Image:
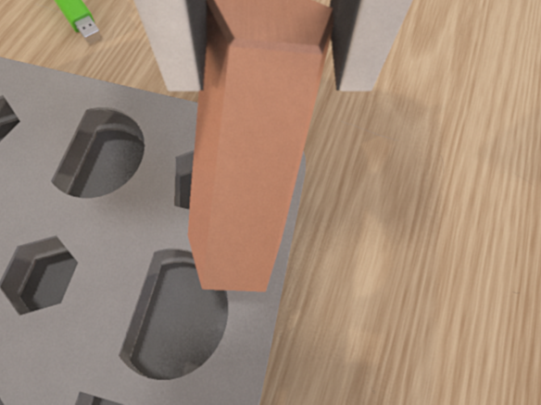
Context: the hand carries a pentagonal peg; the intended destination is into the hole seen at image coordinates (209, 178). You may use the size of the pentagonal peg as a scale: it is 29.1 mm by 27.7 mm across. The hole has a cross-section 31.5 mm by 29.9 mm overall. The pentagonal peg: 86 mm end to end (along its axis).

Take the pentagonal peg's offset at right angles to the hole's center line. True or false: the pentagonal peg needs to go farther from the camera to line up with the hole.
True

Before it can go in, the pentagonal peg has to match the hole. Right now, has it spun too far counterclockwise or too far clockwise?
counterclockwise

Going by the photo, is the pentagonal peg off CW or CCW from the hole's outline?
It's off 13.4° CCW.

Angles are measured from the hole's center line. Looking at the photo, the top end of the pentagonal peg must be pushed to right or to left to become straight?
left

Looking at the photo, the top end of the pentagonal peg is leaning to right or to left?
right

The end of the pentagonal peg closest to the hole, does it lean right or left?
It leans left.

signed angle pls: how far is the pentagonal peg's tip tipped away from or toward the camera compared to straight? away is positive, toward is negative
-19.8°

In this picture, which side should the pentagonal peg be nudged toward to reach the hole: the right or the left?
It should be nudged toward the left.
